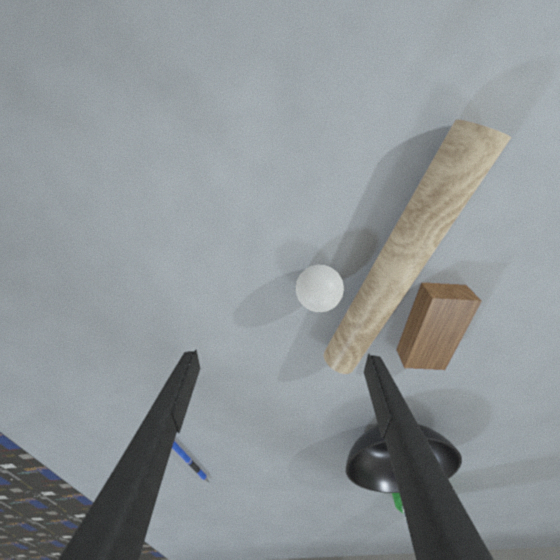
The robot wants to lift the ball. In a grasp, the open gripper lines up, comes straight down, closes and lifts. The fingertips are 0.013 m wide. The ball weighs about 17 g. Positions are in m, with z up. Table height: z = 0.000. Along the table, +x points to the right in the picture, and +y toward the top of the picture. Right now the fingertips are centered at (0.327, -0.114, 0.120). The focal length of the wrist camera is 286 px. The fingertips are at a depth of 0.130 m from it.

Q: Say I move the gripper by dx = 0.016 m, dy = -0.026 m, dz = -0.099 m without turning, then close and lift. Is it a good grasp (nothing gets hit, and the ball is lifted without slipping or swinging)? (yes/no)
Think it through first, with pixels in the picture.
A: Open fingertips: (256, 286) and (351, 288)
Their height above the table: 0.021 m
Way in: clear.
The fingers overlap it by 0.017 m from their tips.
Width at the pads: 0.036 m
Once gripped, the pads press on it about 10° from head-on.
Weight: about 17 g
Center of mass: (319, 288), 0.002 m horizontally from the middle of where it's gripped
The pads can hold that.
Answer: yes

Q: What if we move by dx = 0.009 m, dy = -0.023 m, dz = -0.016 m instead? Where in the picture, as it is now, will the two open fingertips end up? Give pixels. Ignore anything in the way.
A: (229, 366) and (369, 369)

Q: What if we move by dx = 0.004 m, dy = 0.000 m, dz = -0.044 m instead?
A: (225, 301) and (354, 303)

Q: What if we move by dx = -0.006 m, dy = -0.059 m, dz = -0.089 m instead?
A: (230, 326) and (321, 328)

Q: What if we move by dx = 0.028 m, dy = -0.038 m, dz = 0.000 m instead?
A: (262, 410) and (407, 413)

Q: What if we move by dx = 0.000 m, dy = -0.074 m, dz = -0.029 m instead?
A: (226, 401) and (338, 404)

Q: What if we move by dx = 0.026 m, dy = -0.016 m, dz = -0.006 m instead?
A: (258, 372) and (410, 375)

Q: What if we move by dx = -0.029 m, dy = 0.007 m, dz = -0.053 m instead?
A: (171, 283) and (297, 286)
